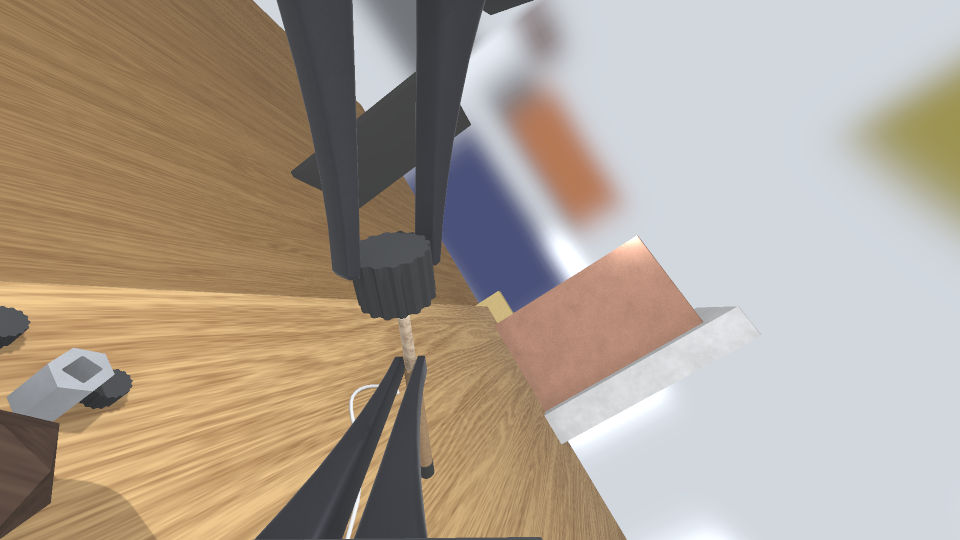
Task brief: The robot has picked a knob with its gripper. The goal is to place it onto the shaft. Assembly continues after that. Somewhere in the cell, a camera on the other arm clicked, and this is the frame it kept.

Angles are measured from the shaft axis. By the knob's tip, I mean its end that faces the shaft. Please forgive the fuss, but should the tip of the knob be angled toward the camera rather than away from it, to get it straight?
Yes

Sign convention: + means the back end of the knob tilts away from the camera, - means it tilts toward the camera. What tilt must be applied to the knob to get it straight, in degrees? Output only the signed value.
+13

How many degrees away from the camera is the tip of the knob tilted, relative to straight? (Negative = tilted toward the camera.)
13°

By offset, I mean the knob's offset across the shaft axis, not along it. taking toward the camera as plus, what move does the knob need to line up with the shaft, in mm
-42.2 mm

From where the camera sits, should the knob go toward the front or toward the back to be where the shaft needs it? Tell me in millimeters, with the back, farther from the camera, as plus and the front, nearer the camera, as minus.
+42.2 mm

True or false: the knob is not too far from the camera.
True
